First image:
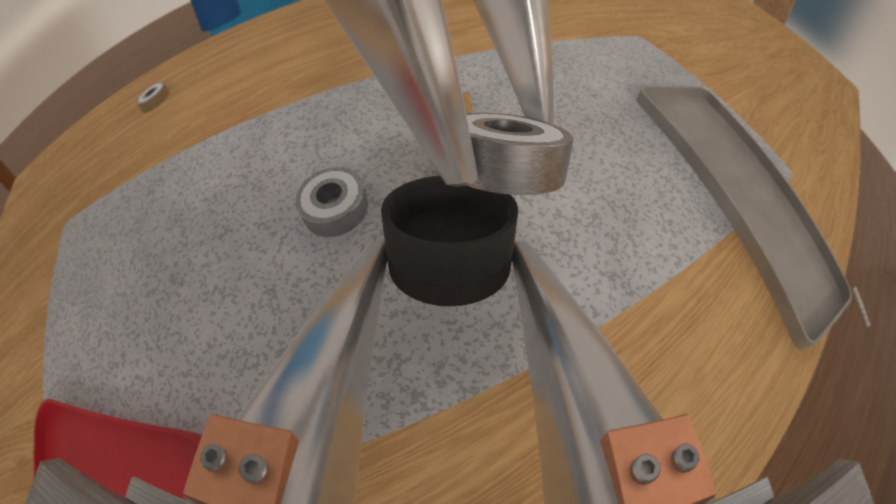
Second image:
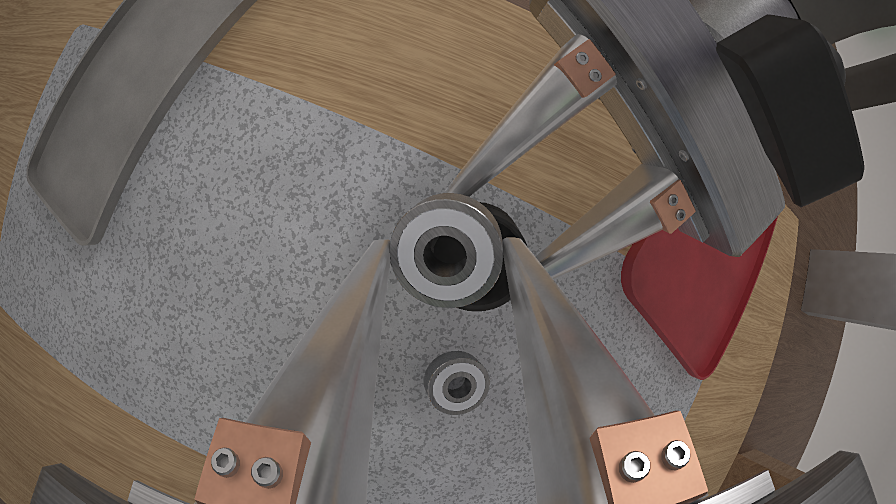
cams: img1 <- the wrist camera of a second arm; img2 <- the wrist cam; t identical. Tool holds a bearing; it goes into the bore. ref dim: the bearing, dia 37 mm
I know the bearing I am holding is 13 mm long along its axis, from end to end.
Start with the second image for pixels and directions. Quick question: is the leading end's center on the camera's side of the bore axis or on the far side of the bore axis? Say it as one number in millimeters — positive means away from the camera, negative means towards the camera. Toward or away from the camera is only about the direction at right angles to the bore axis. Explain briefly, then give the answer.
The second image: leading end at (449, 244), bore at (477, 264)
The first image: leading end at (503, 168), bore at (449, 204)
Let g be the gap along the axis, d the offset away from the second image's camera, and s the offset to the right in the second image
s ≈ -10.3 mm
In the second image it looks -7.9 mm out along the axis: 0.35 g + 0.93 d + 0.1 s = -7.9
In the first image it looks 10.6 mm out along the axis: 0.86 g + 0.31 d - 0.39 s = 10.6
Solving: g = 11.9 mm, d = -11.9 mm
Answer: -11.9

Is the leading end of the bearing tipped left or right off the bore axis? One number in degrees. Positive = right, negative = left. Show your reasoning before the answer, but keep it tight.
Leading end at (449, 244)
10 mm back along its center line: (446, 253)
If it were straight, that would be at (448, 253)
The difference has a component of 2.7 px left
At about 3.07 px/mm, that's 2.7 / 3.07 = 0.9 mm
Its tail end leans asin(0.9 / 10) = 5° that way, so its leading end points right
Answer: 5
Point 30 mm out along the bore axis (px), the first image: (449, 108)
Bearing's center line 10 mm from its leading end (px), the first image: (507, 135)
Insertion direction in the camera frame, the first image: [0.00, 0.81, 0.59]
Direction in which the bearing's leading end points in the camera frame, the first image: [-0.05, 0.85, 0.53]
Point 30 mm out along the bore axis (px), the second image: (481, 297)
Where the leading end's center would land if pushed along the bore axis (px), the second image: (451, 235)
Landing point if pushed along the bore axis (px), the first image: (500, 203)
